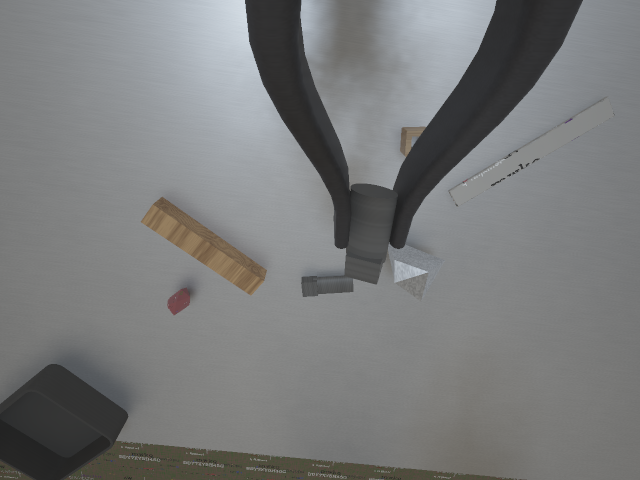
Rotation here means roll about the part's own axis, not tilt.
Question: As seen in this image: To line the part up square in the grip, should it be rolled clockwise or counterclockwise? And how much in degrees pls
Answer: counterclockwise, 18.9°
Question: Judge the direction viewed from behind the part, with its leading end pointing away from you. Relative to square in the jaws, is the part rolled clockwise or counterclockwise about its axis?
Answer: clockwise
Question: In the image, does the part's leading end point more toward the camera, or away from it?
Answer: away
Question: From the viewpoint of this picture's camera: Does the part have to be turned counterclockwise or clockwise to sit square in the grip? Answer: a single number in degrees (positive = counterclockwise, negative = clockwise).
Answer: 18.9
